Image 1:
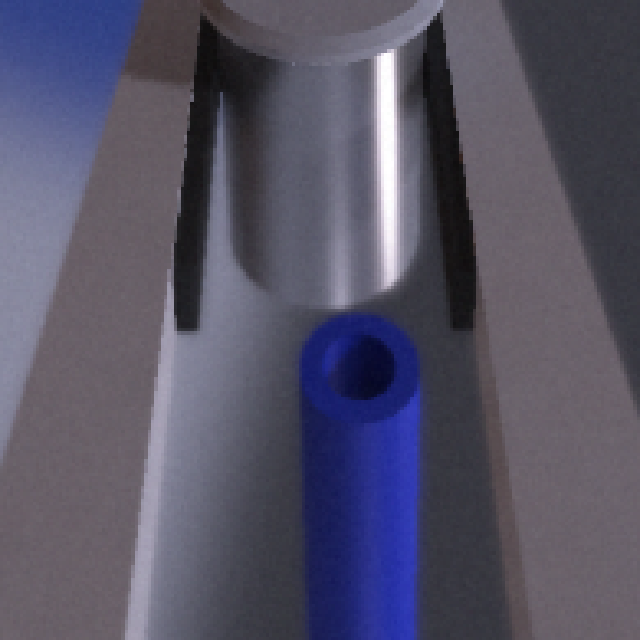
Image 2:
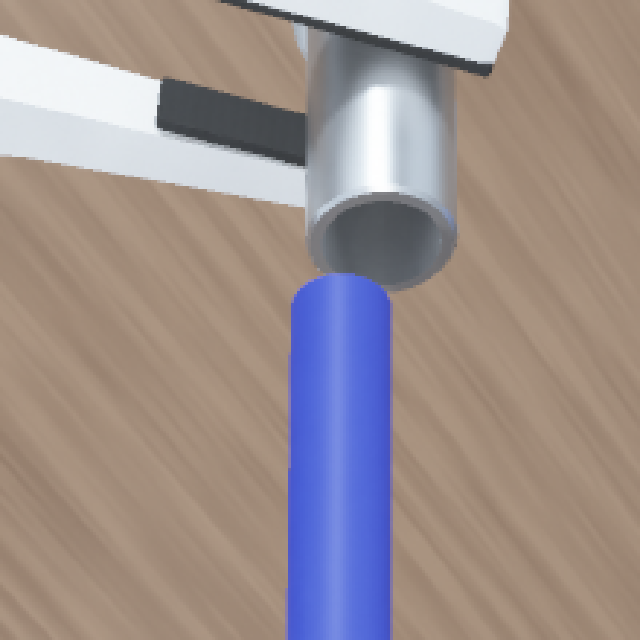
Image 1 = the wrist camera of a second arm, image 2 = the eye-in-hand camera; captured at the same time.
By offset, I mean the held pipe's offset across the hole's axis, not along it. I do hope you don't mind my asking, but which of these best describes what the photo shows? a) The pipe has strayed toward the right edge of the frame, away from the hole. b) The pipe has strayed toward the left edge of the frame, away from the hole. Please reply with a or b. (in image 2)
b
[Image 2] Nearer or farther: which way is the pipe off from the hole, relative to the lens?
Nearer
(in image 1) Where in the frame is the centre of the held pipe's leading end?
(359, 366)
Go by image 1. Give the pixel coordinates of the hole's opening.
(323, 228)
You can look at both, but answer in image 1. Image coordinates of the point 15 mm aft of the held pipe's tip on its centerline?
(359, 492)
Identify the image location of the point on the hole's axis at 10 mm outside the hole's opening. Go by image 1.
(324, 318)
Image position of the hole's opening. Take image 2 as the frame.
(381, 245)
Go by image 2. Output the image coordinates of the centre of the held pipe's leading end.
(341, 309)
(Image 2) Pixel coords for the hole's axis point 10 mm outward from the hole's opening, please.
(381, 339)
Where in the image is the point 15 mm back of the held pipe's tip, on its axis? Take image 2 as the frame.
(340, 458)
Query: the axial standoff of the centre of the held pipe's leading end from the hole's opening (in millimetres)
9
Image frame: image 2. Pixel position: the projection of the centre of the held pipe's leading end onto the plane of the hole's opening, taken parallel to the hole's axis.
(341, 218)
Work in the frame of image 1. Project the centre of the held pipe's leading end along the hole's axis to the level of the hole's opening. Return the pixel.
(359, 280)
